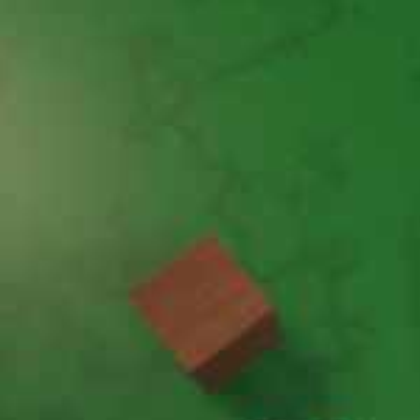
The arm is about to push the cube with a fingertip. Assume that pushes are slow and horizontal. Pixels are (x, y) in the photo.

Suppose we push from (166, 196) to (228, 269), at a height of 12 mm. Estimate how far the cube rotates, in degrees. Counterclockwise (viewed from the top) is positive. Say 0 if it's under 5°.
-42
